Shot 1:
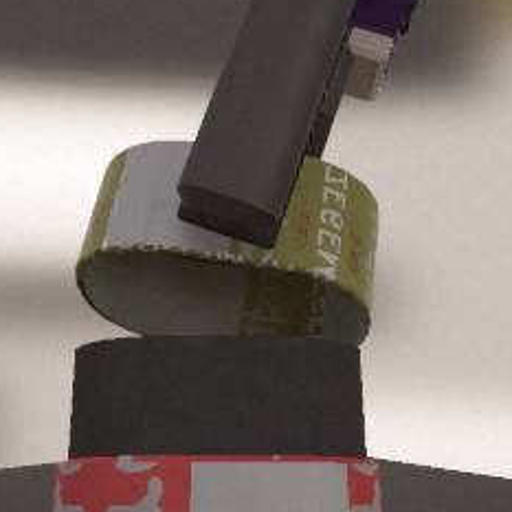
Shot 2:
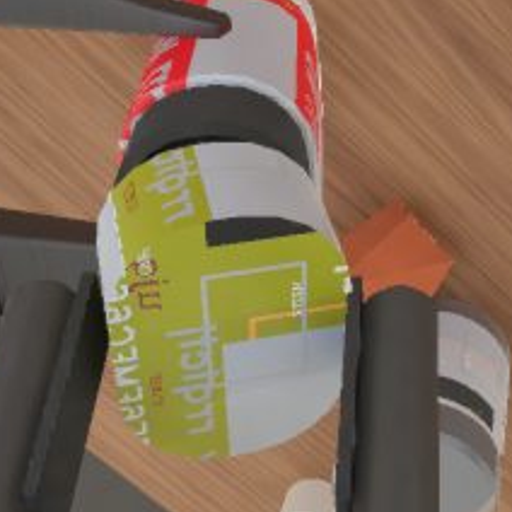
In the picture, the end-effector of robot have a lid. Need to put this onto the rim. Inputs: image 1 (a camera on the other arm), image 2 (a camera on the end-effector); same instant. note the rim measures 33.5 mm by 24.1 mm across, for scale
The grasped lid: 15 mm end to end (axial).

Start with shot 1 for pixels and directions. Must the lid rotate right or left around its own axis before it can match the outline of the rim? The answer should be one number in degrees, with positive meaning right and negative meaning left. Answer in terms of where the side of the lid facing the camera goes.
4
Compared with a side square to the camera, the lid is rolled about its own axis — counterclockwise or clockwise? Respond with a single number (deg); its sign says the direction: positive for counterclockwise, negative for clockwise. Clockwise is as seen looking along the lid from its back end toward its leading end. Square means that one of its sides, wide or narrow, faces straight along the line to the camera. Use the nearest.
-7
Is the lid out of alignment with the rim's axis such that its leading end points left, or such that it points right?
left
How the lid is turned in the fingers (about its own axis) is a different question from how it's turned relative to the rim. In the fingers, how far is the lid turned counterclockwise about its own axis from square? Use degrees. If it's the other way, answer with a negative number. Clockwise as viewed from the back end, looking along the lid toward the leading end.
-2
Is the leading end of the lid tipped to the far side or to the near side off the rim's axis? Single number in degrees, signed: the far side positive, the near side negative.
-12
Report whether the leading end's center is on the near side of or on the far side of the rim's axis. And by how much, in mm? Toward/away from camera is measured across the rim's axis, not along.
0.0 mm
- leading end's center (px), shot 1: (219, 309)
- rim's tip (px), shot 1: (217, 356)
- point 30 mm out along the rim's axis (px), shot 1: (217, 127)
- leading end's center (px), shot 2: (214, 266)
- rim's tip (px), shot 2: (217, 242)
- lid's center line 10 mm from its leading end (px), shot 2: (228, 318)
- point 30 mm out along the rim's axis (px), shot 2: (197, 380)
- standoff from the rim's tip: 5.6 mm
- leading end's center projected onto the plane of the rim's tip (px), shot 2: (218, 244)
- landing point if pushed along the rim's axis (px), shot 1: (219, 356)
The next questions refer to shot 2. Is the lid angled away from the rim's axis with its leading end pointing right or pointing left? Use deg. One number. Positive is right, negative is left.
-14
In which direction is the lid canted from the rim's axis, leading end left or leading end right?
left
